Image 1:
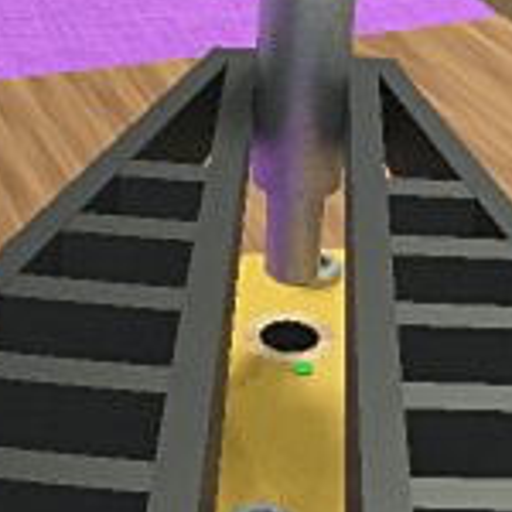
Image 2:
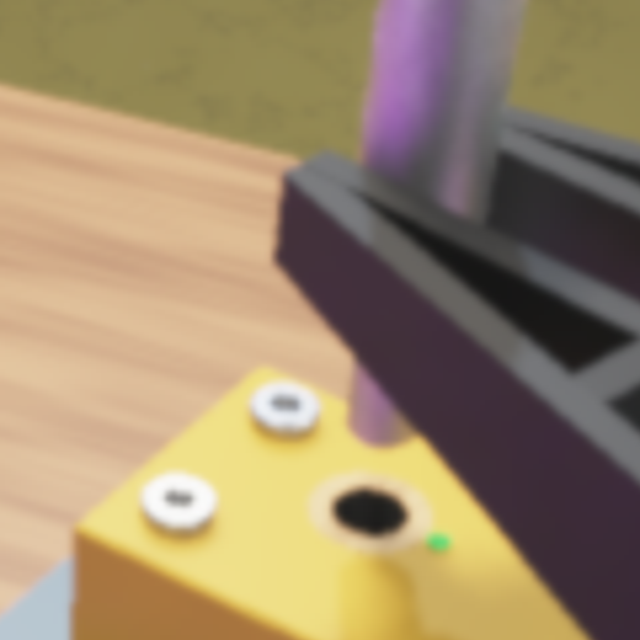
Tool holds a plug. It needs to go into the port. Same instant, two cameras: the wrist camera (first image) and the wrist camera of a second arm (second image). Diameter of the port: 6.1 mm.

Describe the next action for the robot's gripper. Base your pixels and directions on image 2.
It's lined up and straight, so slide it straight in.
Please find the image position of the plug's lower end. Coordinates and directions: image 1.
(291,276)
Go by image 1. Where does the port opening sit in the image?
(289,336)
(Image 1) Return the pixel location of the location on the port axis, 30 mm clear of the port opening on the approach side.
(305,65)
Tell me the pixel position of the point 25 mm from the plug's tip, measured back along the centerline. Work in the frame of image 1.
(304,43)
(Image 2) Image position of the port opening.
(369,512)
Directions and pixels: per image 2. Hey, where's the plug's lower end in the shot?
(380,434)
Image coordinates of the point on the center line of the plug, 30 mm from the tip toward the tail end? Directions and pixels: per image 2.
(445,44)
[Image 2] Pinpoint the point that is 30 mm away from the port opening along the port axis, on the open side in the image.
(430,149)
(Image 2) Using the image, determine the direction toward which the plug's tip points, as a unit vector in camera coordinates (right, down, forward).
[-0.04, 0.71, 0.70]
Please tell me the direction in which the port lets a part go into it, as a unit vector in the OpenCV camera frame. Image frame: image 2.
[-0.04, 0.71, 0.70]
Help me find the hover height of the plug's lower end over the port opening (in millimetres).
7 mm
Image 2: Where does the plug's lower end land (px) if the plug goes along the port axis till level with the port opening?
(368,512)
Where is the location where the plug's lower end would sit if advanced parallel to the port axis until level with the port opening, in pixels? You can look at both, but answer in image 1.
(288,336)
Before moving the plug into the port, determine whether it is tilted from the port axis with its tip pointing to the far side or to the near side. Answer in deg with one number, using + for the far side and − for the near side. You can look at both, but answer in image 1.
0
